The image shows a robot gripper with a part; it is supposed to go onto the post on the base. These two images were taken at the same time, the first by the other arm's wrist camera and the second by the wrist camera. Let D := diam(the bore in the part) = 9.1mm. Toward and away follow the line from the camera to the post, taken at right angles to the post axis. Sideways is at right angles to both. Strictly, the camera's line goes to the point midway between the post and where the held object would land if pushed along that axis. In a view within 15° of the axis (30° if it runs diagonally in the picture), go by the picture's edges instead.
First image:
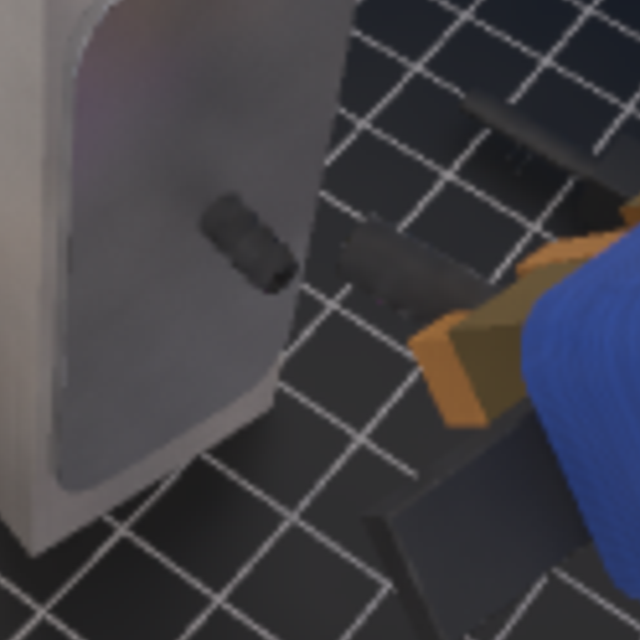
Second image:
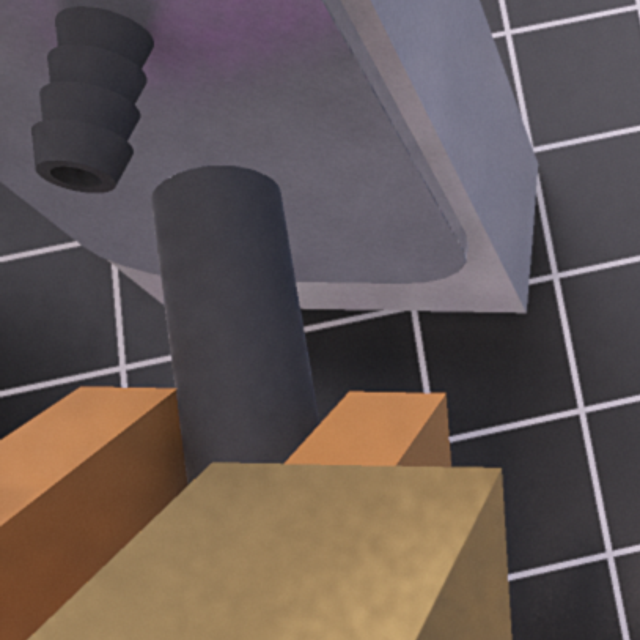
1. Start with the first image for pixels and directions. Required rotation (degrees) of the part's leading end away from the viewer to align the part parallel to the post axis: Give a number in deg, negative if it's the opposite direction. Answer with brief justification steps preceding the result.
If it were straight, the part would be seen about 67° from end-on
It's seen about 76° from end-on
Its back end leans 76 - 67 = 9° away from the viewer, so its leading end points toward the viewer
Answer: 9
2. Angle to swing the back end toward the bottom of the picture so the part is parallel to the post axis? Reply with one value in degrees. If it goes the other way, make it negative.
14
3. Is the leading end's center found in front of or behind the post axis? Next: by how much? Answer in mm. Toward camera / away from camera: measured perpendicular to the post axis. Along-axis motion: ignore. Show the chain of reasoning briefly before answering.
The first image: leading end at (354, 244), post at (282, 278)
The second image: leading end at (217, 195), post at (76, 177)
Let g be the gap along the axis, d the offset away from the first image's camera, and s the offset downward in the first image
s ≈ -11.6 mm
In the first image it looks 4.2 mm out along the axis: 0.92 g + 0.4 d + 0.01 s = 4.2
In the second image it looks 11.6 mm across the axis (right is positive): 0.89 d - 0.46 s = 11.6
Solving: g = 1.6 mm, d = 7.0 mm
Answer: behind, 7.0 mm
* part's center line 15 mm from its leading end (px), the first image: (435, 291)
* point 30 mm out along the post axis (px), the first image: (411, 412)
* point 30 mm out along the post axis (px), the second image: (13, 489)
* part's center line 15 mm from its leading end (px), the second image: (238, 340)
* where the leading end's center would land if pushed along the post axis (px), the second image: (219, 179)
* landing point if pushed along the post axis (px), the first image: (347, 238)
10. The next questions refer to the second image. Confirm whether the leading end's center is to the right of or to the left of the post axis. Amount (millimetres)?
right, 11.9 mm
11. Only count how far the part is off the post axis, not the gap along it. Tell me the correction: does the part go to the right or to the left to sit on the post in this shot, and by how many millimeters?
To the left, 11.9 millimeters
